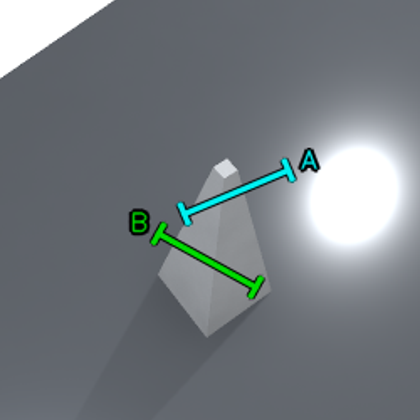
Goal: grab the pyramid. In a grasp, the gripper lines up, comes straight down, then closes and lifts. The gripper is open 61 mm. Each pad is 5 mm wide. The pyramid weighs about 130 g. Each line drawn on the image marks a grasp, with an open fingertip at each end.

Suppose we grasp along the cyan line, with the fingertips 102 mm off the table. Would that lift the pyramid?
Yes.
